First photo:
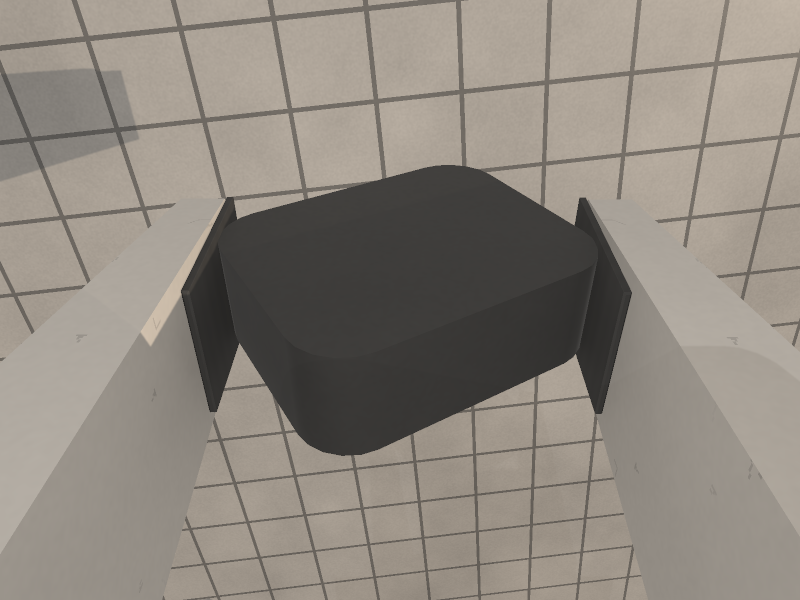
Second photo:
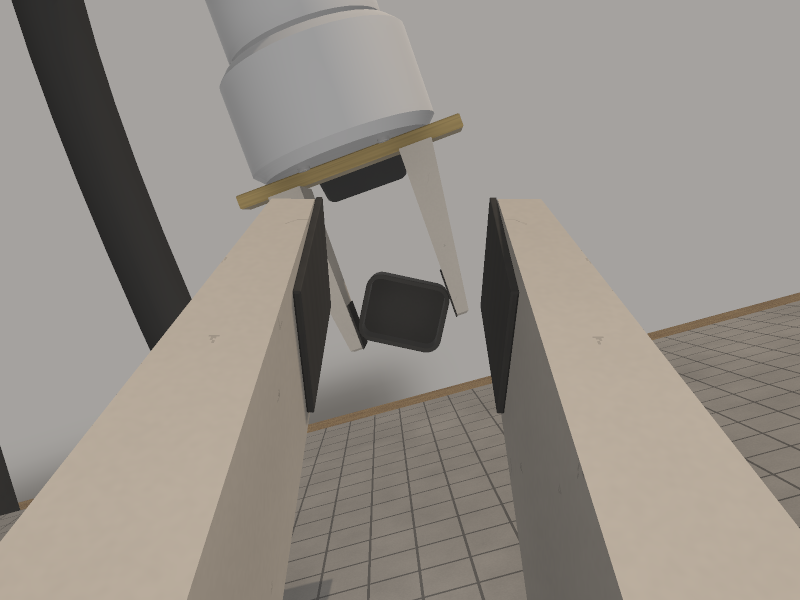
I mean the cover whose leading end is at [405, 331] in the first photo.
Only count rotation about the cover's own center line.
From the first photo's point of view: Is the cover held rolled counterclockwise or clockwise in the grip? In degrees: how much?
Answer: 32° counterclockwise
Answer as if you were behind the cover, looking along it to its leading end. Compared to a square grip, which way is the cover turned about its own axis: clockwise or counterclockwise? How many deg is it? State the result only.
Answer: 32° counterclockwise
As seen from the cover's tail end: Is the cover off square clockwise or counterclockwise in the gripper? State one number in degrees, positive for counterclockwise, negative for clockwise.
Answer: 32
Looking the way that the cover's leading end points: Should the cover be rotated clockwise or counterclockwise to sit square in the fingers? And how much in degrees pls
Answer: 32° clockwise
